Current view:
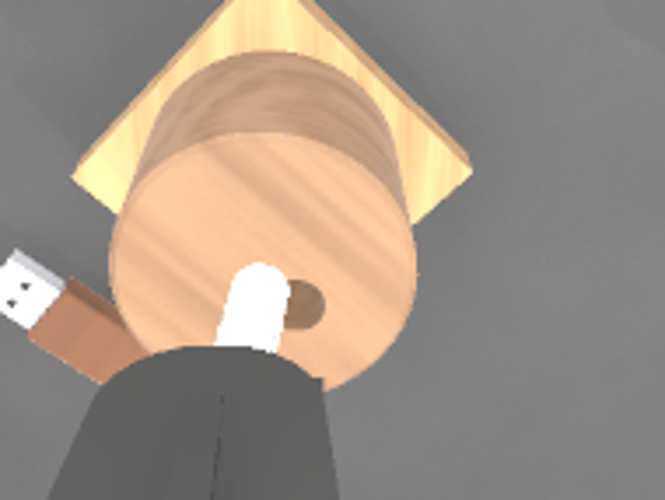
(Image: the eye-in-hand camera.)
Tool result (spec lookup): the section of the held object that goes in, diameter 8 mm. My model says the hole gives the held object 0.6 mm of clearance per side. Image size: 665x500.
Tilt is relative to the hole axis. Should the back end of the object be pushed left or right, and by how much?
Right, 5°
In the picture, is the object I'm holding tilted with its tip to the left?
No
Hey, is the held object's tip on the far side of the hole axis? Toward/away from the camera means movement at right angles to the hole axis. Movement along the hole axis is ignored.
no
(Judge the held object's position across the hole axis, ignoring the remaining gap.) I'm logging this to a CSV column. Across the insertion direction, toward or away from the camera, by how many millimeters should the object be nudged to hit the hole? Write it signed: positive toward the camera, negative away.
-9.2
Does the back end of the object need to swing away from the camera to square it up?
No
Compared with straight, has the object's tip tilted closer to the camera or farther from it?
Closer to the camera.
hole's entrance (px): x=295, y=306
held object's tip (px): x=261, y=286
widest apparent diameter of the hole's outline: 60 px
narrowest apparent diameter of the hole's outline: 51 px
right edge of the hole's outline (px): x=325, y=307
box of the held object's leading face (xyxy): [234, 263, 288, 309]
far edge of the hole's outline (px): x=294, y=331
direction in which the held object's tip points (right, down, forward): [0.10, -0.57, 0.82]
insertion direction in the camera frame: [0.00, -0.51, 0.86]
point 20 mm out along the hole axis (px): x=293, y=381
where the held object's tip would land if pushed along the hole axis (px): x=264, y=251
